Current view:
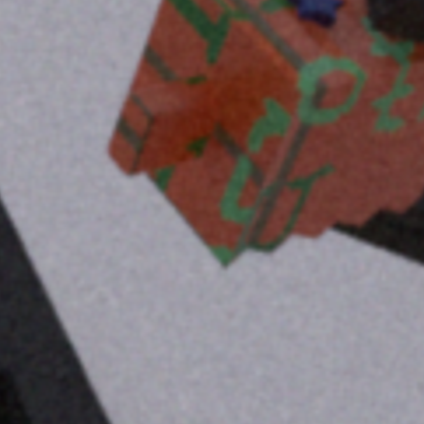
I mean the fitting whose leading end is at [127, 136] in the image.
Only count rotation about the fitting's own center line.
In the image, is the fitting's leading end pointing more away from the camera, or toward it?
toward
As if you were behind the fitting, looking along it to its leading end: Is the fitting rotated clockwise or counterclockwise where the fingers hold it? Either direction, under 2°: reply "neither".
clockwise
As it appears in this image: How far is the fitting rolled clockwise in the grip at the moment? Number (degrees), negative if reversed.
-19
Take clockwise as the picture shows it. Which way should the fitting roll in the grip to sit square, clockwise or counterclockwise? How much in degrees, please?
19° clockwise
